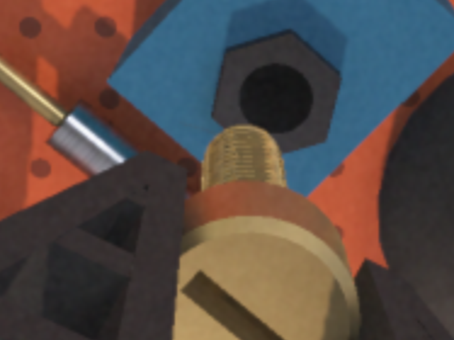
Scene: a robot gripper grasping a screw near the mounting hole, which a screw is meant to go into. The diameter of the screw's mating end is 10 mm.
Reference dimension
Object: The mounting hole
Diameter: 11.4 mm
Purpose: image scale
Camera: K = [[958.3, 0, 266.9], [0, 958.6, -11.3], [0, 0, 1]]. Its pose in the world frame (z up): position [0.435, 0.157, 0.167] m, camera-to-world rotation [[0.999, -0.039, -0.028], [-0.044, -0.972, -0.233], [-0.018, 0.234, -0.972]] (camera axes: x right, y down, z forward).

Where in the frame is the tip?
(243, 161)
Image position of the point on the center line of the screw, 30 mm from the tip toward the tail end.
(246, 273)
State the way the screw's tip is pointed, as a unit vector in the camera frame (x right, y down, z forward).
[-0.04, -0.17, 0.98]
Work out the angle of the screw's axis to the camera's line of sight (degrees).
20 degrees
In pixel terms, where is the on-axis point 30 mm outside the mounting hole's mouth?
(273, 183)
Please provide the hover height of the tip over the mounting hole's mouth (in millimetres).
28.0 mm
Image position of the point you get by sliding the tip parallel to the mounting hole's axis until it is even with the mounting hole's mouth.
(251, 86)
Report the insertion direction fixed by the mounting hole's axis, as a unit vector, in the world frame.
[0.00, 0.00, -1.00]
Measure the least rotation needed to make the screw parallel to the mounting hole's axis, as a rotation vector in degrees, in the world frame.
[4, -3, 0]
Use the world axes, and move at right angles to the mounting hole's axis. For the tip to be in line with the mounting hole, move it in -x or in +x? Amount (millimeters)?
+x, 3.7 mm
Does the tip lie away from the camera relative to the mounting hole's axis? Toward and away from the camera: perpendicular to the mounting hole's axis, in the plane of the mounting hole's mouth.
No
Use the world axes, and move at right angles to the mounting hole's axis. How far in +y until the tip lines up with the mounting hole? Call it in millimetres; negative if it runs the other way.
-2.1
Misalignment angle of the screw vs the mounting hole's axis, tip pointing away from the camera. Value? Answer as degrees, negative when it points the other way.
4
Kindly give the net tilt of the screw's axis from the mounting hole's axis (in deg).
5 degrees
